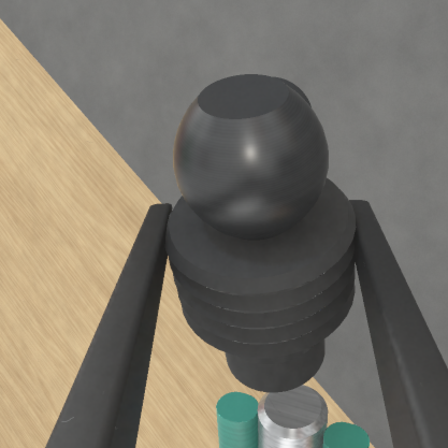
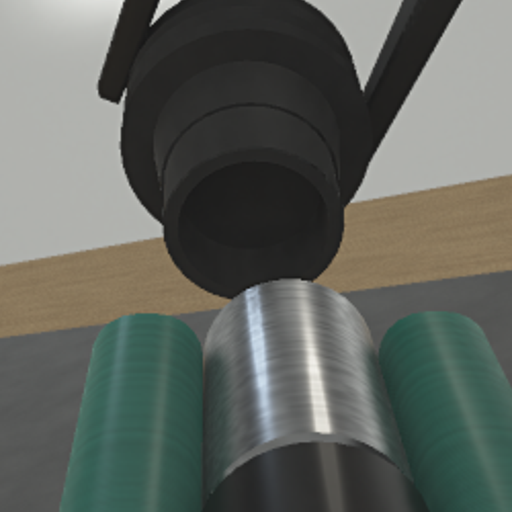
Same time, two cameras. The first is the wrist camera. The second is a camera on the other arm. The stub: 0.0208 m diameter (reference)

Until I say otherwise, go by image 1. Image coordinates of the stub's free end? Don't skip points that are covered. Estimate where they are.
(292, 405)
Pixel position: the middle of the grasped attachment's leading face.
(275, 349)
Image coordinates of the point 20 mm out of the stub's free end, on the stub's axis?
(293, 354)
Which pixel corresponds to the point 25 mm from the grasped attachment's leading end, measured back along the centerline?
(267, 285)
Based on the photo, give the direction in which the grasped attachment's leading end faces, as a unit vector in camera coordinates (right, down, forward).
[0.08, 0.76, 0.64]
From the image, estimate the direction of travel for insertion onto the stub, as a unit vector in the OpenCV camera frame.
[0.00, 0.86, 0.50]
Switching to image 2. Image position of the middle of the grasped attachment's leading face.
(253, 227)
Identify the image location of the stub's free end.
(287, 350)
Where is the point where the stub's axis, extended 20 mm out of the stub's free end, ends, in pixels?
(278, 281)
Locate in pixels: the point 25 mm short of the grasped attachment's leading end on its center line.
(246, 144)
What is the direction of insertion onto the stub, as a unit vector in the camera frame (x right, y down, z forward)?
[0.00, 0.24, -0.97]
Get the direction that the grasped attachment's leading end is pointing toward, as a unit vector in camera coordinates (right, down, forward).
[0.01, 0.41, -0.91]
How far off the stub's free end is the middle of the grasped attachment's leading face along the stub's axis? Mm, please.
25.8 mm
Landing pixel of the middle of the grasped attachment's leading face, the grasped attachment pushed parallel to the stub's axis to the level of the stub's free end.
(261, 307)
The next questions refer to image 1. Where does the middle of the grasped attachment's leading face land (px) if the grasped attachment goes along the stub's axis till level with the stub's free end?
(275, 417)
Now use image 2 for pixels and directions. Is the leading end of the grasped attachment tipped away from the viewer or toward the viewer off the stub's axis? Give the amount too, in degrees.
11° away
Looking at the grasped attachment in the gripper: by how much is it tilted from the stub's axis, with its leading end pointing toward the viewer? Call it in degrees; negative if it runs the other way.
-11
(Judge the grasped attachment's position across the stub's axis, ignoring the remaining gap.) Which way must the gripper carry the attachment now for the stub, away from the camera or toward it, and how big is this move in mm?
Away from the camera, 6.1 mm.
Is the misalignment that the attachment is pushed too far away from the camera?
No
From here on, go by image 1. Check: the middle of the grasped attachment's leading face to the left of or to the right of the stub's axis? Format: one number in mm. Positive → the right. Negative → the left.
-4.9
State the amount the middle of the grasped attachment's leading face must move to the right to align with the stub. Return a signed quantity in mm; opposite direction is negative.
4.9
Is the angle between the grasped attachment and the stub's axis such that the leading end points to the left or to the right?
right
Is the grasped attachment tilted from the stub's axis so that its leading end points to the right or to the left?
right
